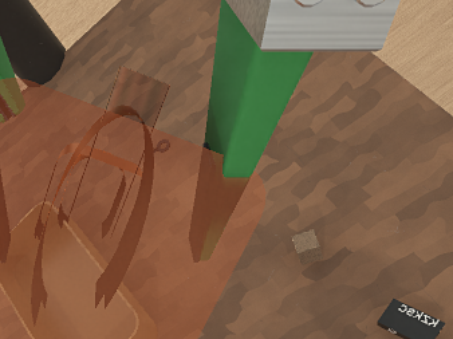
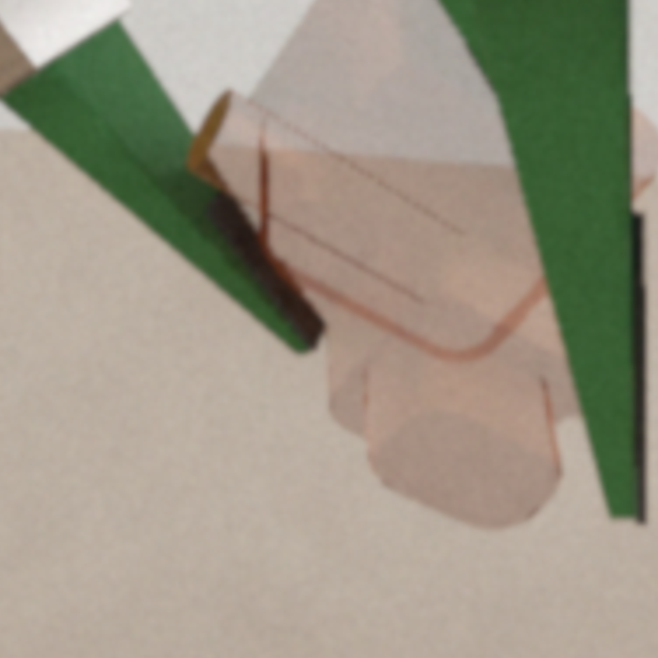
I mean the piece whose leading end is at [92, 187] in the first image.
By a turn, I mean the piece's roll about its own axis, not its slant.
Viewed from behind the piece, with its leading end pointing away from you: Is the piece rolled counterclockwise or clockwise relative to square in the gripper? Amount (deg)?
Clockwise, 20 degrees
